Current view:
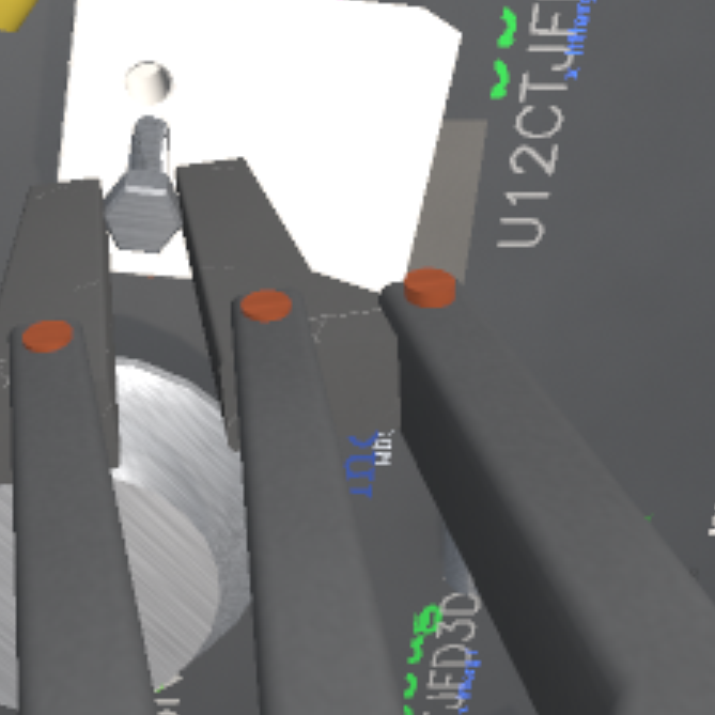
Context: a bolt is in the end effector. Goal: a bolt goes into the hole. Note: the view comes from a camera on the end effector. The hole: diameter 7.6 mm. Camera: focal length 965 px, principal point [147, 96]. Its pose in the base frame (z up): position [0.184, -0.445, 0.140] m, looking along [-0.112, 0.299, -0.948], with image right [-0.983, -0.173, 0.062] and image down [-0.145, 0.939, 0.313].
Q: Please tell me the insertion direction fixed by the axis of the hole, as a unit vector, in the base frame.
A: [0.00, 0.00, -1.00]
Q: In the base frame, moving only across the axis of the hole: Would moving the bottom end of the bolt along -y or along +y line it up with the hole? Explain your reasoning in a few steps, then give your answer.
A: Move right ≈ 0.9 mm, along [-0.94, -0.35, 0.00]
Move to the far side ≈ -3.9 mm, along [-0.35, 0.94, 0.00]
y: 0.9 × -0.35 + -3.9 × 0.94 = -4.0 mm
Answer: -y
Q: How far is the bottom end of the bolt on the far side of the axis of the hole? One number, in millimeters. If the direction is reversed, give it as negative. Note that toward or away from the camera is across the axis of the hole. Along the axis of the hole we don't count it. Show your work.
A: Tip at [151, 131], hole at [148, 86]
Gap along the axis ≈ 10.9 mm
Pushed straight in, it lands at [147, 108]
Its miss has a component of 21.8 px to the far side
Scale that way ≈ 5.61 px/mm
Offset = 21.8 / 5.61 = 3.9 mm
Answer: +3.9
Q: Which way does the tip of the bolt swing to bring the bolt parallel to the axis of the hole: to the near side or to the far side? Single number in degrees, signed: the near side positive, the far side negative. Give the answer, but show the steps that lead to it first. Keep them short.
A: Tip at [151, 131]
30 mm back along its center line: [141, 219]
If it were straight, that would be at [166, 212]
The difference has a component of 3.0 px to the far side
At about 7.03 px/mm, that's 3.0 / 7.03 = 0.4 mm
Its rear end leans asin(0.4 / 30) = 1° that way, so its tip points to the near side
Answer: -1
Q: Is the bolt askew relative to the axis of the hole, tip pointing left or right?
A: right
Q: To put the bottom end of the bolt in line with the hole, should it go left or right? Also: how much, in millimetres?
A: right, 0.9 mm
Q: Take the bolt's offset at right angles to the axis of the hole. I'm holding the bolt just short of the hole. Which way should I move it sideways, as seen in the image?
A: Right.
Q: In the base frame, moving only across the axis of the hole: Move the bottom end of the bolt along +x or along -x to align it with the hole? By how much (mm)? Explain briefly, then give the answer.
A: Move right ≈ 0.9 mm, along [-0.94, -0.35, 0.00]
Move to the far side ≈ -3.9 mm, along [-0.35, 0.94, 0.00]
x: 0.9 × -0.94 + -3.9 × -0.35 = 0.5 mm
Answer: +x, 0.5 mm
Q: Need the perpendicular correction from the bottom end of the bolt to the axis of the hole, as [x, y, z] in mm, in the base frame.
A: [0.6, -3.9, 0.0]
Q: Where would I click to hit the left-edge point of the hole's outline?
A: [125, 90]
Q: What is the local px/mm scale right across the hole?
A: 6.0
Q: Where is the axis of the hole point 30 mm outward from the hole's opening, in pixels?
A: [161, 152]
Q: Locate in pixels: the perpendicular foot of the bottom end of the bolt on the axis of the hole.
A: [152, 107]
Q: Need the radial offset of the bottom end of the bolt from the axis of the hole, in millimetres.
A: 4.0 mm
